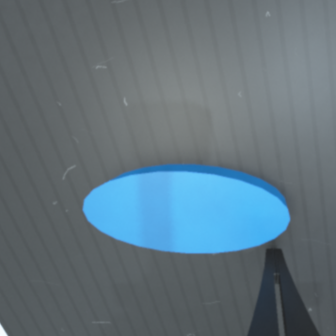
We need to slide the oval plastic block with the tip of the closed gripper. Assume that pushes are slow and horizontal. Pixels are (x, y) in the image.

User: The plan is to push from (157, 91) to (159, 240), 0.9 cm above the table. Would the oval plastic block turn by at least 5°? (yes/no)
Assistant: yes

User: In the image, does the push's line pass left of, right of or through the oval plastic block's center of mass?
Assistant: Left of it

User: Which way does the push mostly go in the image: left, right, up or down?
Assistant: down
